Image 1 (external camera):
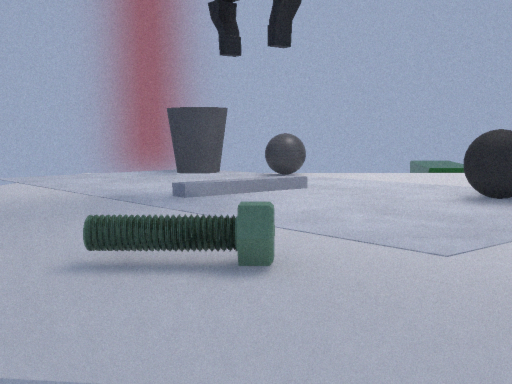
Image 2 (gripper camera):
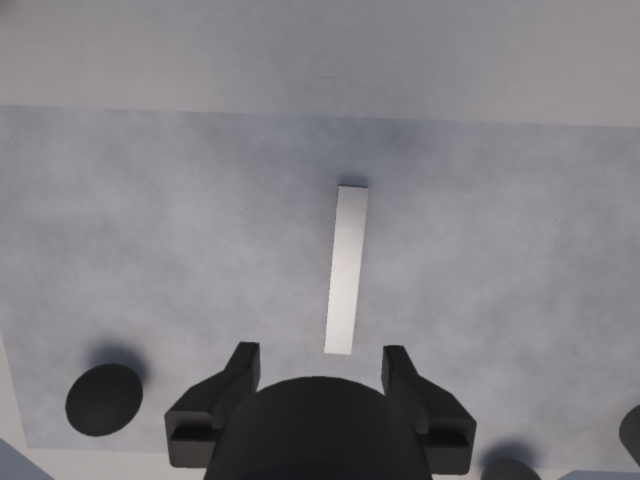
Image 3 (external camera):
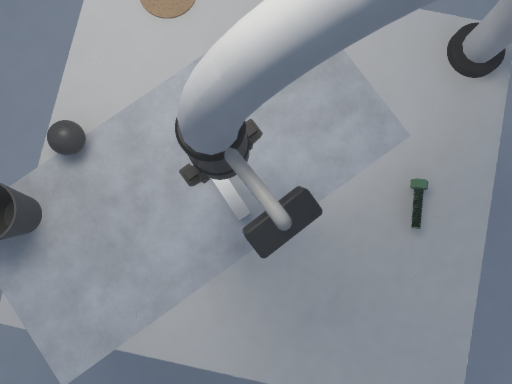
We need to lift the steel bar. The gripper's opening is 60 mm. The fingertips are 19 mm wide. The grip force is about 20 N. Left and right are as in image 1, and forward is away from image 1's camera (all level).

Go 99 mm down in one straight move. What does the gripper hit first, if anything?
Nothing
